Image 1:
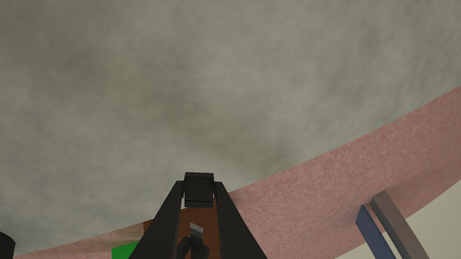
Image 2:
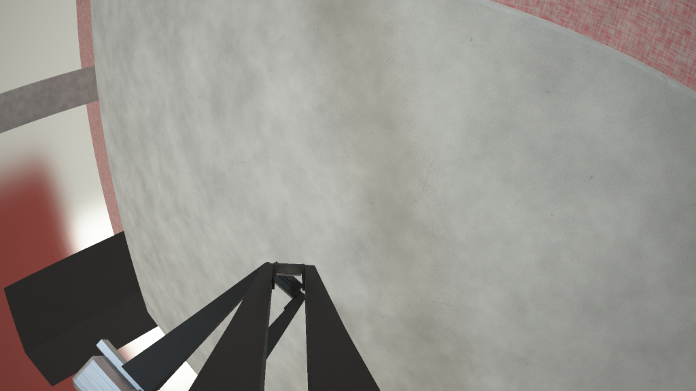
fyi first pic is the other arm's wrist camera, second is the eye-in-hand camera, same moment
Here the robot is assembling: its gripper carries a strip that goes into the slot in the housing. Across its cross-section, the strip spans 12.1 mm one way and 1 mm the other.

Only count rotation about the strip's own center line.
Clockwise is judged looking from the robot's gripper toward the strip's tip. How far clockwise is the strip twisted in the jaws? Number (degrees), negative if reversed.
0
